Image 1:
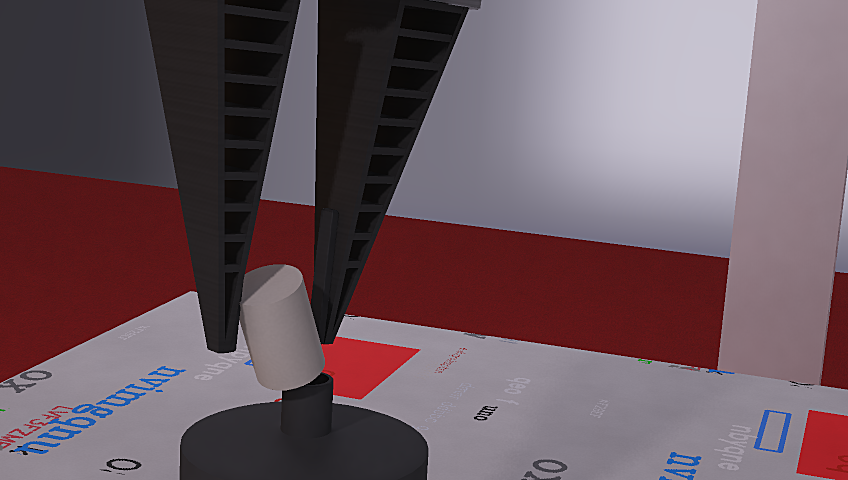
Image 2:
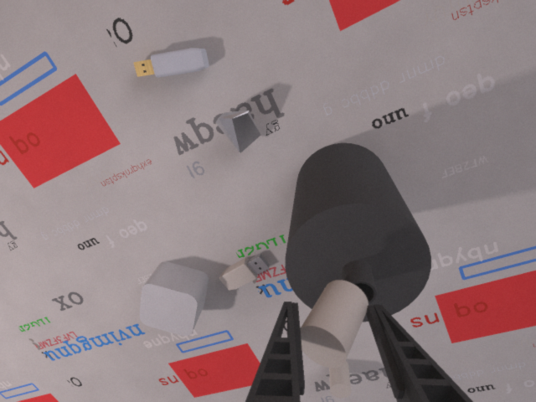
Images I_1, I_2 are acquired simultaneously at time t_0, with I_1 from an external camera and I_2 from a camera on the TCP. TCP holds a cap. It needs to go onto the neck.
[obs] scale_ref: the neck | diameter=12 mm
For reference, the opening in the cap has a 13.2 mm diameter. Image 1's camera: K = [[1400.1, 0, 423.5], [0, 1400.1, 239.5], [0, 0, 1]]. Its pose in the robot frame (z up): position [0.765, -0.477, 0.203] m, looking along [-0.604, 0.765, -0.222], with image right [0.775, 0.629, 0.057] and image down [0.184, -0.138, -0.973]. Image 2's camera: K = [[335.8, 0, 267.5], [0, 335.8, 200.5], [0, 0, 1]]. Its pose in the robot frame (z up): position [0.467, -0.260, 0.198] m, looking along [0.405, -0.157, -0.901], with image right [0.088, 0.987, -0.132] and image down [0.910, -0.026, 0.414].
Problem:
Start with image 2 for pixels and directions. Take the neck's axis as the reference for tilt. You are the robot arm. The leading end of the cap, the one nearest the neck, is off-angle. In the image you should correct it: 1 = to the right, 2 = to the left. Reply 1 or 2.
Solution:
2
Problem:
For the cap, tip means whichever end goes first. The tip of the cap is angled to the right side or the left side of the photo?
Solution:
It is angled to the right side.
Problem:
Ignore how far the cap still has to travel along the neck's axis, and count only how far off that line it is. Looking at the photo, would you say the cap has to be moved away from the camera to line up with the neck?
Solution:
Yes
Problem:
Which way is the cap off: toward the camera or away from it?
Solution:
Toward the camera, 1.2 mm.
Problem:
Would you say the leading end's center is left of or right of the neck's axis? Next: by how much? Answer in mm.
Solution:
Left, 5.2 mm
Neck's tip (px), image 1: [308, 378]
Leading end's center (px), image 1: [291, 369]
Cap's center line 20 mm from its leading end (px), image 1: [270, 298]
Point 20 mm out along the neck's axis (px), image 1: [311, 296]
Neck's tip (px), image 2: [360, 294]
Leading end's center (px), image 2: [346, 298]
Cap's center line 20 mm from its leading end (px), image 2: [325, 338]
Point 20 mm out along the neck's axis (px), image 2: [367, 335]
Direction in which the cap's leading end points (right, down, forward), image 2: [0.50, -0.41, 0.76]
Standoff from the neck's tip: 3.2 mm
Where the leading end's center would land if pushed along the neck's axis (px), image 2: [345, 292]
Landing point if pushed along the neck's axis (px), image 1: [290, 382]
